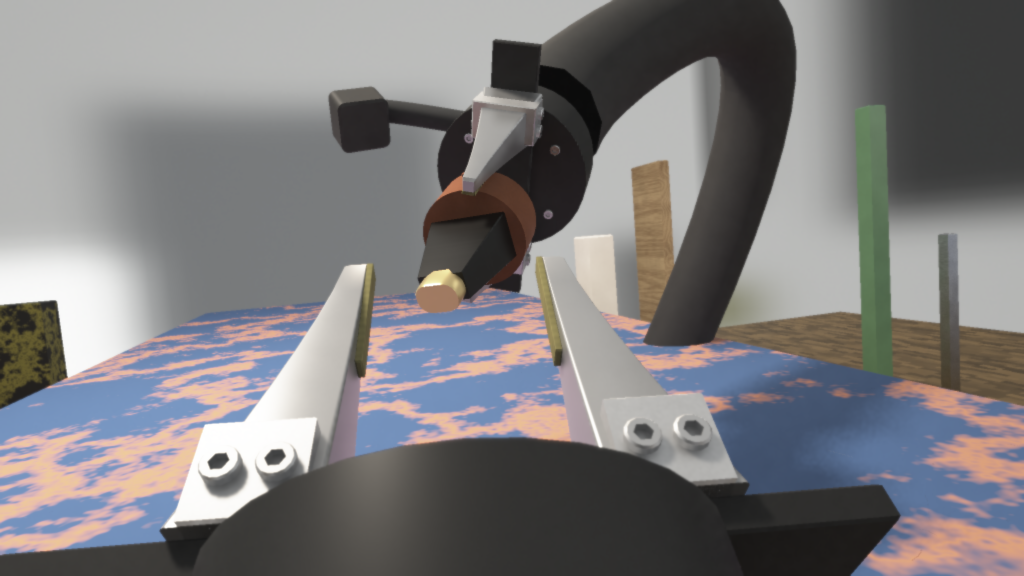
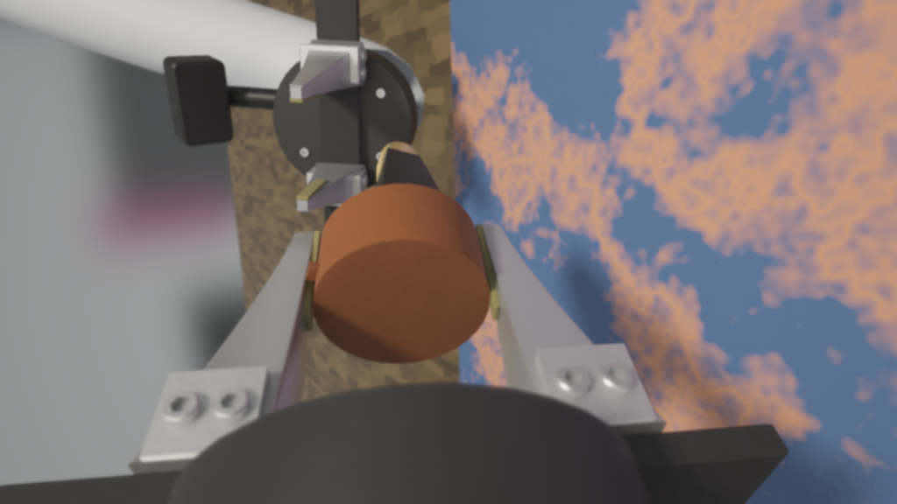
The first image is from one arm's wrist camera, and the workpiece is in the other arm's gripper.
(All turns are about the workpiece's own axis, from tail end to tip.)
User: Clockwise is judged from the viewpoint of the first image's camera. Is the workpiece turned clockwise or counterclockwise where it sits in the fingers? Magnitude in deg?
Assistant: 19° counterclockwise
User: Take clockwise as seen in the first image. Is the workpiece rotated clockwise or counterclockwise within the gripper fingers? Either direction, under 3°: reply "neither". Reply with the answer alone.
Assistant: Counterclockwise
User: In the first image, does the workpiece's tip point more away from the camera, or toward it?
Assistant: Toward
